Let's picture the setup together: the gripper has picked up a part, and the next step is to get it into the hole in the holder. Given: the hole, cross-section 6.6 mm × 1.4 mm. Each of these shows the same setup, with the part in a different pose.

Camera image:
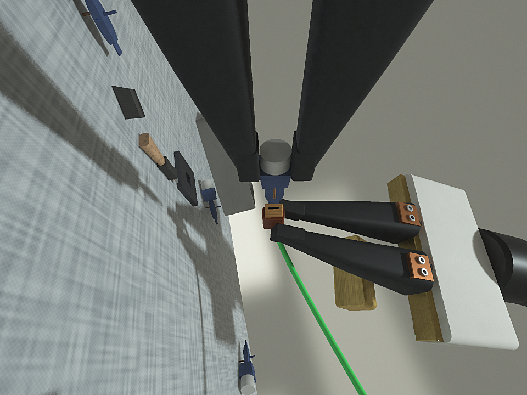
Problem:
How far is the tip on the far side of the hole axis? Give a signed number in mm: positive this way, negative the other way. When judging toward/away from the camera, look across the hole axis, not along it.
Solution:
0

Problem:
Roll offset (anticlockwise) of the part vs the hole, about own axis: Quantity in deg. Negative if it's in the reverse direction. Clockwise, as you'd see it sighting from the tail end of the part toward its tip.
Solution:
0

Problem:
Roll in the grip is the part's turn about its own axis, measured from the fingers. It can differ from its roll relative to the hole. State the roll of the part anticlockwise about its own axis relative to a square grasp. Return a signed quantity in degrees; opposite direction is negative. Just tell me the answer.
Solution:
0

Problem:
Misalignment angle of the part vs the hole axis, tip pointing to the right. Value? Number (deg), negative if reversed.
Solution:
0

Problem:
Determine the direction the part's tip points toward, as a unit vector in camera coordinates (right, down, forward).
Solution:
[0.02, 0.47, 0.88]

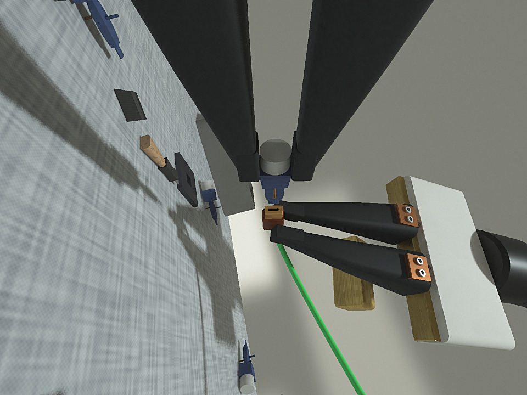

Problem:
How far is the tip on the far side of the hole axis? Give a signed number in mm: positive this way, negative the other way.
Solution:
0

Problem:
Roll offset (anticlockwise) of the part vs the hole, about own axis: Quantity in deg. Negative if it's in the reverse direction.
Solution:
0

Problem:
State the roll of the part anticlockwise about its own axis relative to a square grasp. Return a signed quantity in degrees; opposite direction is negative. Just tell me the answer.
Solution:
0

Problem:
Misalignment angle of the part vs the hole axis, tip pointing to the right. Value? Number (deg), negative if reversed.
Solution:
0

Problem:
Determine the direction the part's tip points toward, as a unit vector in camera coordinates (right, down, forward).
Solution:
[0.02, 0.47, 0.88]
